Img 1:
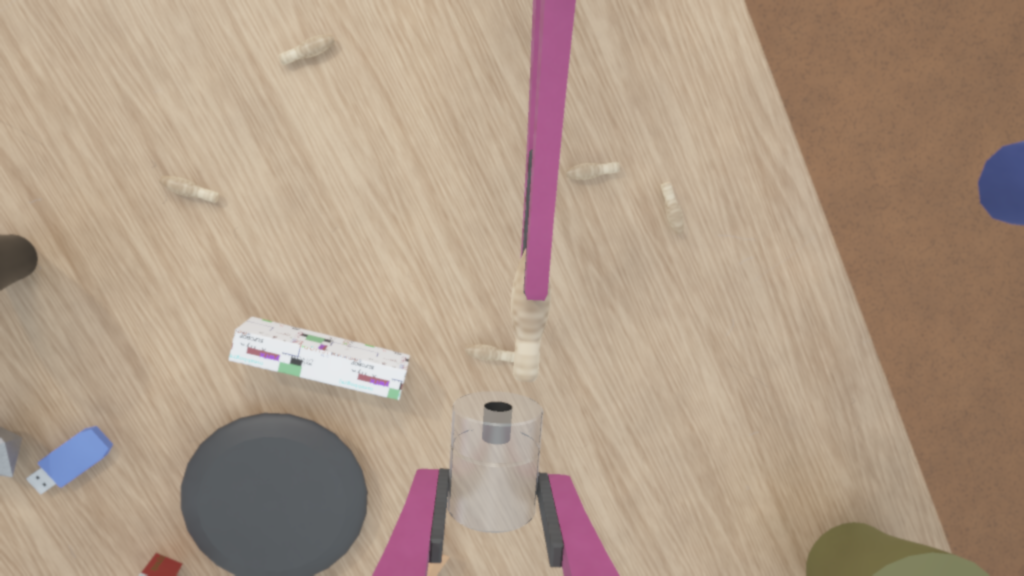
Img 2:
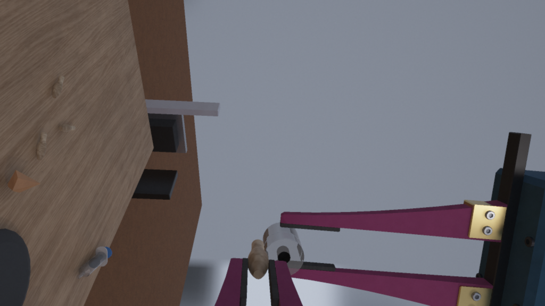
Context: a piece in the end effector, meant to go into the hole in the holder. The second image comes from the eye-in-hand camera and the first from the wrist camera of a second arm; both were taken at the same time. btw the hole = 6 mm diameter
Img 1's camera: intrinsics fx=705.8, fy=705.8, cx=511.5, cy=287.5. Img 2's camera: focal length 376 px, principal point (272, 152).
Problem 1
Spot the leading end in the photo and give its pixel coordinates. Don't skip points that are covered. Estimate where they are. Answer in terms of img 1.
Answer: (525, 378)
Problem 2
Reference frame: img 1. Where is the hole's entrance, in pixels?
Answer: (498, 406)
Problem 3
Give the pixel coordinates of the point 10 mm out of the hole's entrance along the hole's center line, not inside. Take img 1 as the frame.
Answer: (501, 360)
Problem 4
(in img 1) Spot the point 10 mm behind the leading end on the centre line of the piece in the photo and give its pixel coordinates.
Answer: (528, 336)
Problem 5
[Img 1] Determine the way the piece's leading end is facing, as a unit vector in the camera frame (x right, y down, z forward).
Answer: [-0.06, 0.98, 0.20]
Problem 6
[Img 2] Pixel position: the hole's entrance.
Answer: (284, 257)
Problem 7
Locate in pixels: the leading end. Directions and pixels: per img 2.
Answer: (257, 244)
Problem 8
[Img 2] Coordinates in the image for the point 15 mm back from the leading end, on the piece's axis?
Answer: (258, 258)
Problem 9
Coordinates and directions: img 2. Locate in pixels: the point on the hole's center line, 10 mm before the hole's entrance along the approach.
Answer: (285, 267)
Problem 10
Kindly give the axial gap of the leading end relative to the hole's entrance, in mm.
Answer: 2.0
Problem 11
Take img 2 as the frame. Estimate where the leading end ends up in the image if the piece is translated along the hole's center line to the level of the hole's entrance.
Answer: (257, 242)
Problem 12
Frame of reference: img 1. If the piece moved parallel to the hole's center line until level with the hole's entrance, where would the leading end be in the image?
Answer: (524, 386)
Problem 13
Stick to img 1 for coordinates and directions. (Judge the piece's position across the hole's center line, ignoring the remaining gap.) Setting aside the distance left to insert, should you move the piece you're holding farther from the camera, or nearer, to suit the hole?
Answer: Nearer
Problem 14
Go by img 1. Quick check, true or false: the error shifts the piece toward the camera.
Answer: False
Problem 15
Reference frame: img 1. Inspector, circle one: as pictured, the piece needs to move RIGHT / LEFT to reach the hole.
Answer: Left
